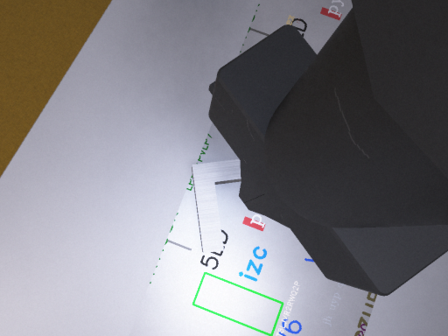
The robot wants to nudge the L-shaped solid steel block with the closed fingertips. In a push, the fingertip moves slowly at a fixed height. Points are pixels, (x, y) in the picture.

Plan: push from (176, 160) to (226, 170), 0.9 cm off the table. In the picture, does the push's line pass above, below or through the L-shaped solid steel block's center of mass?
Above it

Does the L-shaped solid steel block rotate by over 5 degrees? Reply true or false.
true
